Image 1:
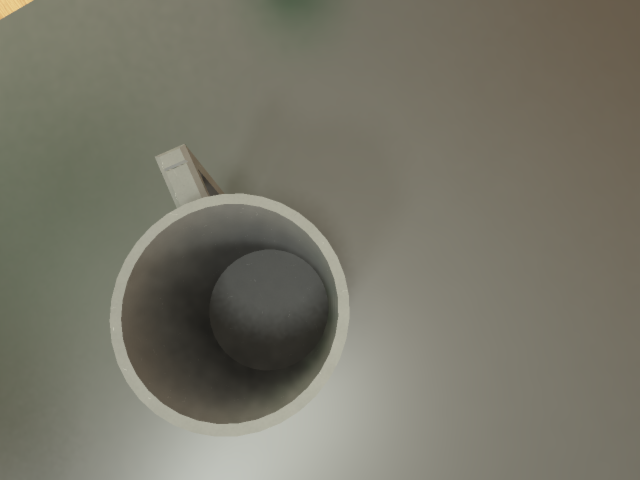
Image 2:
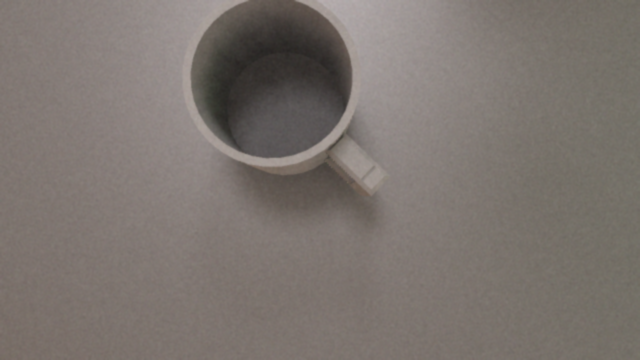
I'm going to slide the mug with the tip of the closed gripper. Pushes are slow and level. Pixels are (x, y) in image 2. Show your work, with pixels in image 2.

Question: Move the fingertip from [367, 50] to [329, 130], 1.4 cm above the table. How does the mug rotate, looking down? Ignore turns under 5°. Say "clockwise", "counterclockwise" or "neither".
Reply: Center of mass: [289, 107]
Looking along the push, its line passes 2.2 cm left of the center of mass.
Pushing on the left turns it clockwise.
Answer: clockwise
